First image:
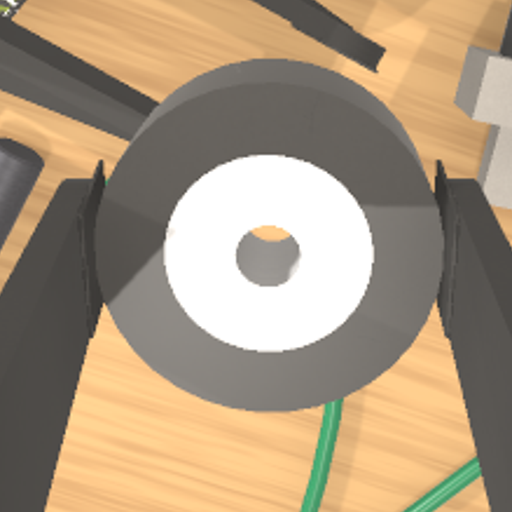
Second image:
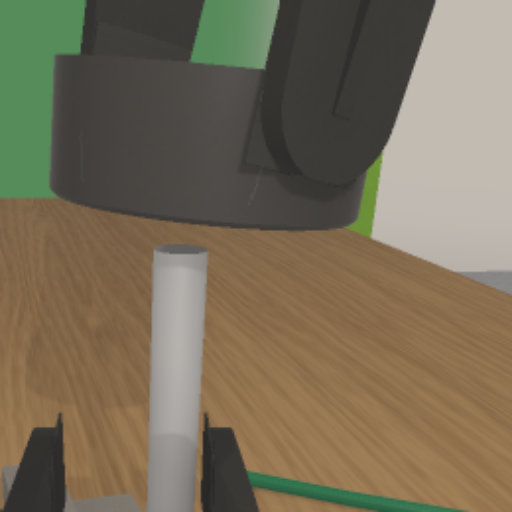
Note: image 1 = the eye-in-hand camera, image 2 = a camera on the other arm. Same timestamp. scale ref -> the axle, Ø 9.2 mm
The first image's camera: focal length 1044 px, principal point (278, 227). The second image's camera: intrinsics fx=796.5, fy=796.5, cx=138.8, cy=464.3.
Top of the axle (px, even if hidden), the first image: (272, 180)
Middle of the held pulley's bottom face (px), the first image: (272, 213)
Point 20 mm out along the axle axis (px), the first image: (271, 209)
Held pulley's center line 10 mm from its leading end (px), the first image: (270, 233)
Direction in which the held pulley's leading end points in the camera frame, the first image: [0.03, -0.32, 0.95]
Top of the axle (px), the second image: (180, 249)
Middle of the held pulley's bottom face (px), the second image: (202, 204)
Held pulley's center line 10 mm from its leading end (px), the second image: (209, 140)
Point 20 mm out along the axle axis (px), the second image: (185, 119)
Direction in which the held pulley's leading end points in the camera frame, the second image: [-0.09, 0.90, 0.42]
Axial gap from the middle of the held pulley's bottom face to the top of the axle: 7.0 mm
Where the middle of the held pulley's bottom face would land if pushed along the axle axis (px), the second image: (200, 247)
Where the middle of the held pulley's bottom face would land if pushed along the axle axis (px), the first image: (272, 203)

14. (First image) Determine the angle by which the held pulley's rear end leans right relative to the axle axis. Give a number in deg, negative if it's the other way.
-1

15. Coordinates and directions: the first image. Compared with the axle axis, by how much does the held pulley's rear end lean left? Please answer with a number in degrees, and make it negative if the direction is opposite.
1

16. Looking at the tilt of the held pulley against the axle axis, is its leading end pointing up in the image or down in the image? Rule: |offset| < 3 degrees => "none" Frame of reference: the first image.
Up

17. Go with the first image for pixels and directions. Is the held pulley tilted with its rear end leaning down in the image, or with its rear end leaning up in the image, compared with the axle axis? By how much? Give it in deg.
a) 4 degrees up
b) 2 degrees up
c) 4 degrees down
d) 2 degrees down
c

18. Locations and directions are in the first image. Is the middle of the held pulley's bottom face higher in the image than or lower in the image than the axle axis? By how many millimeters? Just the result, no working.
3.9 mm lower

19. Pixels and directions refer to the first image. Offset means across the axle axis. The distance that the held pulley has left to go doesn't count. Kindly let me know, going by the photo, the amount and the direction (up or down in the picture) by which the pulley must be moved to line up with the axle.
Up, 3.9 mm

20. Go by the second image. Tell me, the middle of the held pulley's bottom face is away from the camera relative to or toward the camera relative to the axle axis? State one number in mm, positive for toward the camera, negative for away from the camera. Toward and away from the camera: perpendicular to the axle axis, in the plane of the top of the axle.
-2.1

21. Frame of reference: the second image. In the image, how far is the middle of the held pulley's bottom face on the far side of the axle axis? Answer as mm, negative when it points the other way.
2.1
